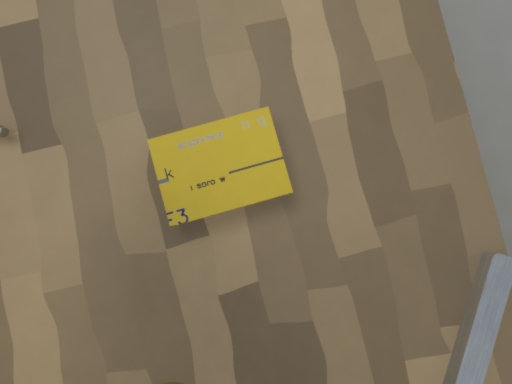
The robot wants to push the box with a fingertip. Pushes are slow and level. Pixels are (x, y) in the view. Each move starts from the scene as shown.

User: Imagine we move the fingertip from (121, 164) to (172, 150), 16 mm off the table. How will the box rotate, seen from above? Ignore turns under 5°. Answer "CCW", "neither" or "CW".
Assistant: CW

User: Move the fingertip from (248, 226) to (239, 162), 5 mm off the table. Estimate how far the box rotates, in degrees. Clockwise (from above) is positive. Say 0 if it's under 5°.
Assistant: -30

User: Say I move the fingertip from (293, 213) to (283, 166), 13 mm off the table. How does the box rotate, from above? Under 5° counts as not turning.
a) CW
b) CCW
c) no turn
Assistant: b
